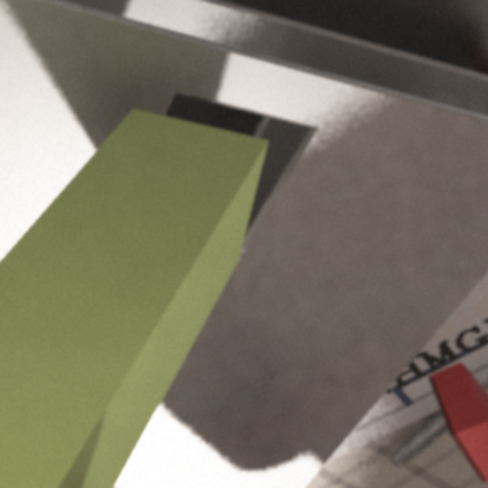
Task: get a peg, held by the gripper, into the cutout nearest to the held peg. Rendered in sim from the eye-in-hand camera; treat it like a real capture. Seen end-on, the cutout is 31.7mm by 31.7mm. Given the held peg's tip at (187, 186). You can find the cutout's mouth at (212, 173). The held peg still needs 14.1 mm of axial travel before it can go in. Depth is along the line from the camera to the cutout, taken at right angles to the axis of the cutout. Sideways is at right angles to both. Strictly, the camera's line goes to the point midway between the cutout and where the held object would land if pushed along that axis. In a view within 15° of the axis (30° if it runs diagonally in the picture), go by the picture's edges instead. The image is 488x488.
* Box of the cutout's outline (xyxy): [118, 94, 312, 243]
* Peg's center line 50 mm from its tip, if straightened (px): (233, 352)
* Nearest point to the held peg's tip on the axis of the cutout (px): (223, 211)
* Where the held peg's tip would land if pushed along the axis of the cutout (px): (176, 148)

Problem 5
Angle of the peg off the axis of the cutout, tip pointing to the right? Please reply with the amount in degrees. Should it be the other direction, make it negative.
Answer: 23

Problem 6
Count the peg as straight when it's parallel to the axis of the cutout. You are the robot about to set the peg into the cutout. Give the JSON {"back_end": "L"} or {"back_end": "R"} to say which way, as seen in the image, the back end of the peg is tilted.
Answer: {"back_end": "L"}

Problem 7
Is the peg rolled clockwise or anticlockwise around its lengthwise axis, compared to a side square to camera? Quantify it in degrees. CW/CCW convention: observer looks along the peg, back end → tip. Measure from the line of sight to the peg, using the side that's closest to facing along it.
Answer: Anticlockwise, 21°

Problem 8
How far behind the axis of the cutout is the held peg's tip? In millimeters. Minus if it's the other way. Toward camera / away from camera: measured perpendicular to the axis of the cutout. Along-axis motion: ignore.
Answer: -9

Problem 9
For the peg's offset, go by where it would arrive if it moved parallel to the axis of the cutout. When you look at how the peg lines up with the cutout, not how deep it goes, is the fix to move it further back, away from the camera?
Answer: Yes

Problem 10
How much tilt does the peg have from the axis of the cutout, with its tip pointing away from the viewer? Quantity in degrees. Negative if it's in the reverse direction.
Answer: 17

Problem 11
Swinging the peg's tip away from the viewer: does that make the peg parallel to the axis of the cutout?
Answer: No

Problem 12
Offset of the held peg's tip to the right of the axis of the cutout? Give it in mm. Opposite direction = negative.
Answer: -6

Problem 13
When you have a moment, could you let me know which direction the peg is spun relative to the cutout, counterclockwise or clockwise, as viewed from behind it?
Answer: Counterclockwise

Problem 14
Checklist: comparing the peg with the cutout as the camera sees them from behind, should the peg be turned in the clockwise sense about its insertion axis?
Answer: Yes
